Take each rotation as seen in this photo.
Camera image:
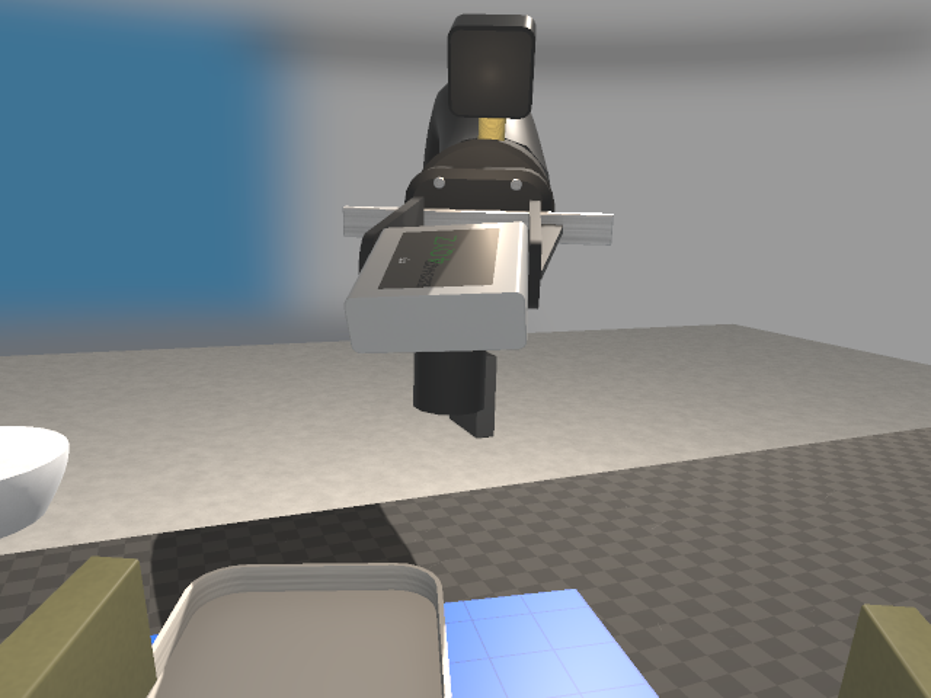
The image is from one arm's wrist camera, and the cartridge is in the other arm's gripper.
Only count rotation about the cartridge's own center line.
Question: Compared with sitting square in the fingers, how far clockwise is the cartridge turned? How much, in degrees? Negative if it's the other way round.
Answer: -5
